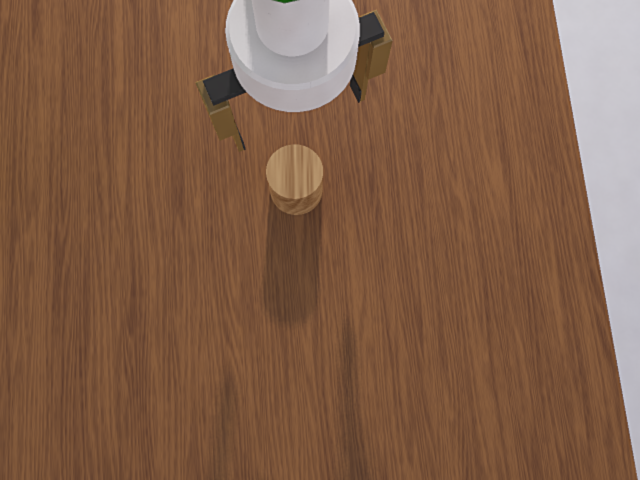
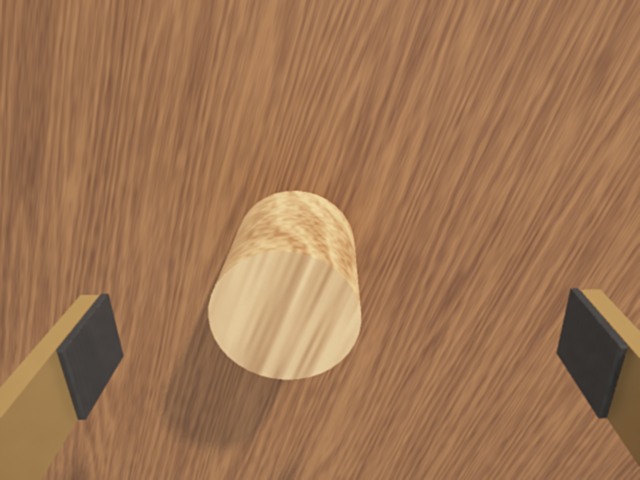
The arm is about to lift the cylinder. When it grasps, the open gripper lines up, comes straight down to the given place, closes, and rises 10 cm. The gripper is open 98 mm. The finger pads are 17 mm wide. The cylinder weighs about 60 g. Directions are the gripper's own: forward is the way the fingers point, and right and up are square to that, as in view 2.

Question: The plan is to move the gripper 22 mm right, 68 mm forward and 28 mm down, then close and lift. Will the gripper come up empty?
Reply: Yes.

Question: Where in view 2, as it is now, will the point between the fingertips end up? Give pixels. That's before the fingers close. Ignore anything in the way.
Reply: (395, 277)

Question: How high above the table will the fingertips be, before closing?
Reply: 26 mm

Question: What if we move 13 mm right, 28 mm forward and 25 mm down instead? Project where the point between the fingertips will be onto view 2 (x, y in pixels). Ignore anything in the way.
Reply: (380, 339)

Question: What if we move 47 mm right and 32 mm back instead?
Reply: (635, 435)
